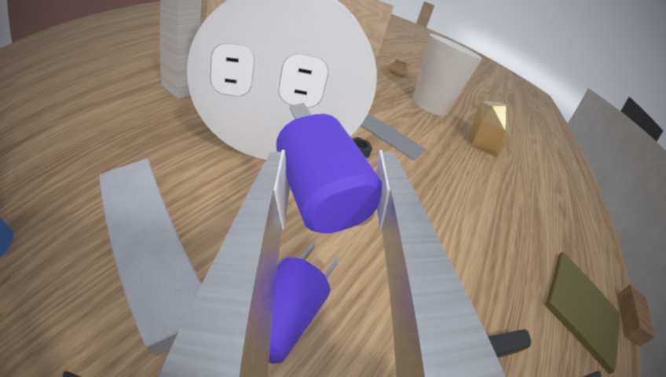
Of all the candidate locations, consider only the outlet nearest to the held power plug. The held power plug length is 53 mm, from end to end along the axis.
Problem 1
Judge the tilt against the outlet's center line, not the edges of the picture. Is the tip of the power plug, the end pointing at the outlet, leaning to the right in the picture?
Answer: No

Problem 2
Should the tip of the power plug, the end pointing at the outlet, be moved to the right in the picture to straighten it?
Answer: Yes

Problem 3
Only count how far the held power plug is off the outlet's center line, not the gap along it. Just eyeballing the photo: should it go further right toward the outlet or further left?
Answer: It should go further left.

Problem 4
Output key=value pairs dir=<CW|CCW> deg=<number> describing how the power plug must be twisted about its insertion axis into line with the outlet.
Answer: dir=CW deg=13.4

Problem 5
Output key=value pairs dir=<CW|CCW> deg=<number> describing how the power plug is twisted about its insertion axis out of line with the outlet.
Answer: dir=CCW deg=13.4

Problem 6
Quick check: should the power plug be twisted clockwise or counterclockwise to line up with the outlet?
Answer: clockwise

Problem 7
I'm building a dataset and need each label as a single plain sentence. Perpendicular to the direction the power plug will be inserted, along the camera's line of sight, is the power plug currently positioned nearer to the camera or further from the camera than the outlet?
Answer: It is positioned further from the camera.

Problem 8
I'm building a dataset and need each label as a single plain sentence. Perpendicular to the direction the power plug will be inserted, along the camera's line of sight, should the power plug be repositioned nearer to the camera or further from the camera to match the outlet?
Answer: It should be repositioned nearer to the camera.

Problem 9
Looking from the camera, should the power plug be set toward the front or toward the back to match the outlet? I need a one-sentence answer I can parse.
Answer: It should be set toward the front.
